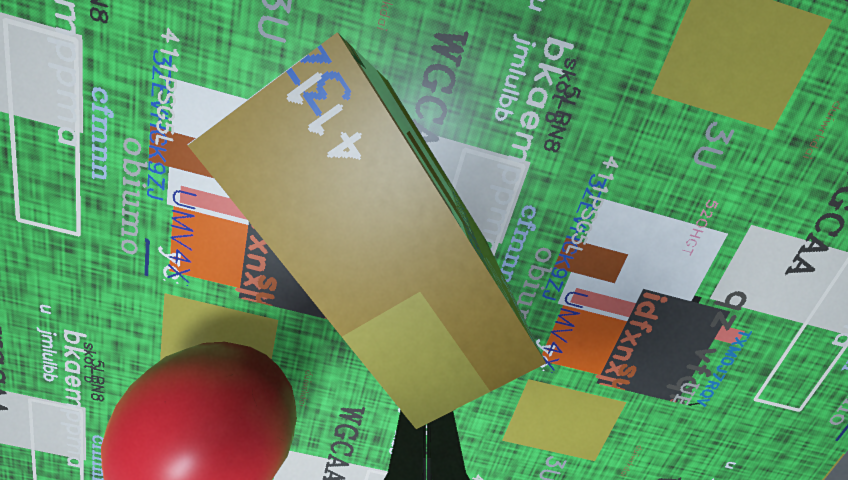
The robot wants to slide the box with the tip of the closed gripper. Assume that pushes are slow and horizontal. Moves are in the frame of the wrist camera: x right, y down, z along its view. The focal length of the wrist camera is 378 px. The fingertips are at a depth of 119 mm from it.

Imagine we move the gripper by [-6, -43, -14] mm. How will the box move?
It slides along with almost no turn.

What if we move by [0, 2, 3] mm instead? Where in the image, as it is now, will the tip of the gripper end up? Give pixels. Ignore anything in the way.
[427, 429]

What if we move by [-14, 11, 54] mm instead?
[395, 393]

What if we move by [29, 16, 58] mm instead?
[487, 400]

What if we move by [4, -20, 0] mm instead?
[440, 364]

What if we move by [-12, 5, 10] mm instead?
[390, 427]

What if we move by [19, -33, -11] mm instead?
[492, 333]

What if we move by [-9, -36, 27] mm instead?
[404, 300]
